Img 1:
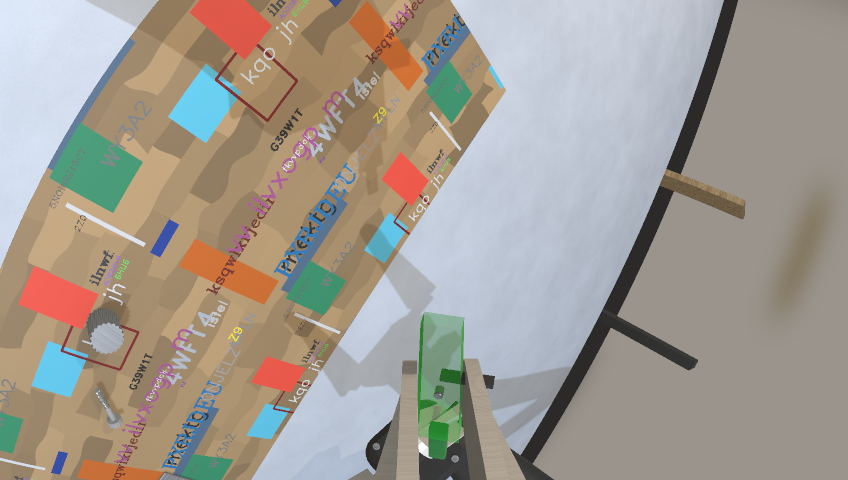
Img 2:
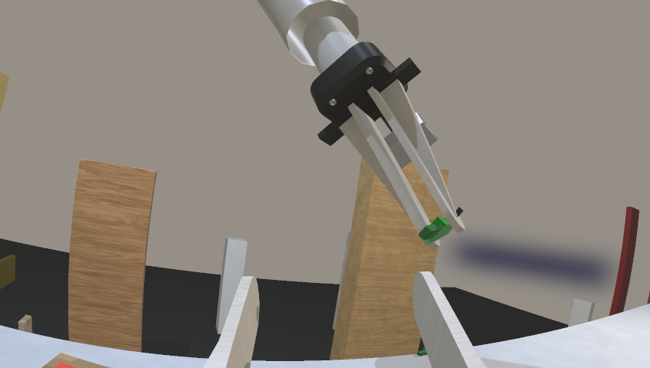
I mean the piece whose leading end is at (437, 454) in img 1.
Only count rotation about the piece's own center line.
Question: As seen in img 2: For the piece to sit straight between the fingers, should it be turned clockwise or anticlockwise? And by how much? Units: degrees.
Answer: clockwise, 14 degrees
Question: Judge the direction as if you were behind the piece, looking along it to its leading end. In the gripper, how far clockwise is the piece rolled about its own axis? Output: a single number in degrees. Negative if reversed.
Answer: +14
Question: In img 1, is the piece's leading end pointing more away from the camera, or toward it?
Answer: away
